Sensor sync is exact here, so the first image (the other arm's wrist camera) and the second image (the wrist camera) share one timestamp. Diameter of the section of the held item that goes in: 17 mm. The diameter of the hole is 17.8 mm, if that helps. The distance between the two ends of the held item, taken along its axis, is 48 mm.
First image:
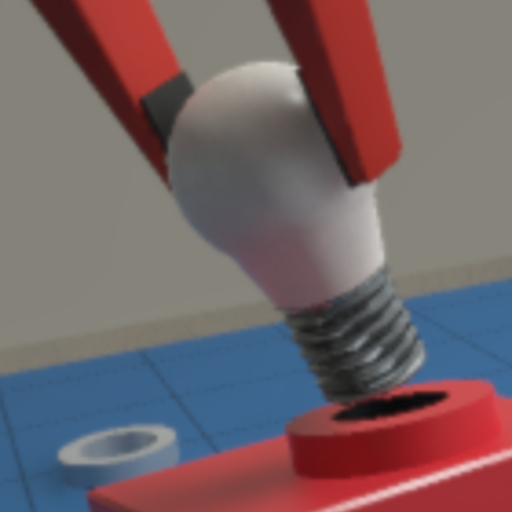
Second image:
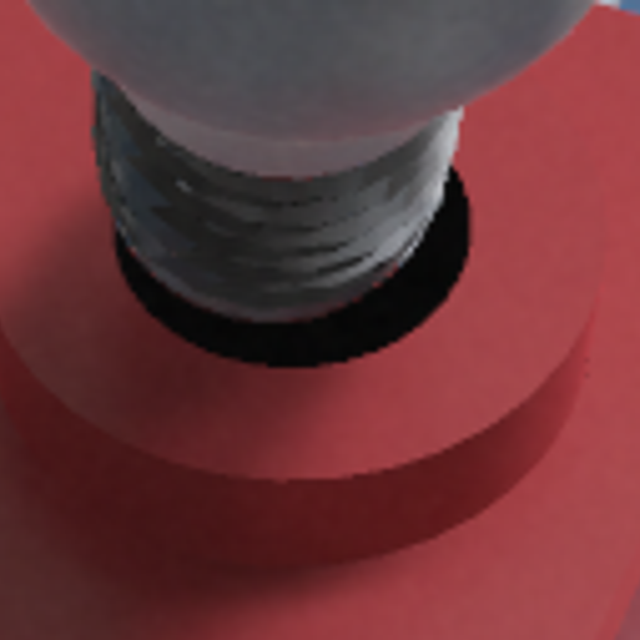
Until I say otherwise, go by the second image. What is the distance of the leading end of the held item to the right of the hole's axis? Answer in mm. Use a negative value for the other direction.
-1.1

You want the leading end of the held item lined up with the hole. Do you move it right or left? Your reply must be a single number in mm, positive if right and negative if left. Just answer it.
1.1

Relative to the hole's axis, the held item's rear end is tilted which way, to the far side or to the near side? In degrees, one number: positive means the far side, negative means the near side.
-21

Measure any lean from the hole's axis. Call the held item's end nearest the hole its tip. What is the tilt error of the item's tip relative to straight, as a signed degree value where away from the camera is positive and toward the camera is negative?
+21°

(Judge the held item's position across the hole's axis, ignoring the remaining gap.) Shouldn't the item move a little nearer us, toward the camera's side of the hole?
No

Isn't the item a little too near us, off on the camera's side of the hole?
Yes
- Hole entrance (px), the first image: (390, 405)
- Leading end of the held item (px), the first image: (375, 374)
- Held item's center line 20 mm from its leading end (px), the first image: (319, 259)
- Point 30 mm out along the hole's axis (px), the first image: (351, 206)
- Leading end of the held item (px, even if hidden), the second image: (270, 155)
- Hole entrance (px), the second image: (291, 224)
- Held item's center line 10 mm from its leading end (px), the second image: (281, 54)
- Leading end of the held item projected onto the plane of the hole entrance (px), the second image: (268, 235)
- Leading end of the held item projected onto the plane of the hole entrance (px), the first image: (381, 407)

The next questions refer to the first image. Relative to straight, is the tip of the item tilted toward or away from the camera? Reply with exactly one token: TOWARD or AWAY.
AWAY

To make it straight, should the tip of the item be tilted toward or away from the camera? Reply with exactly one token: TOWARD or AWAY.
TOWARD
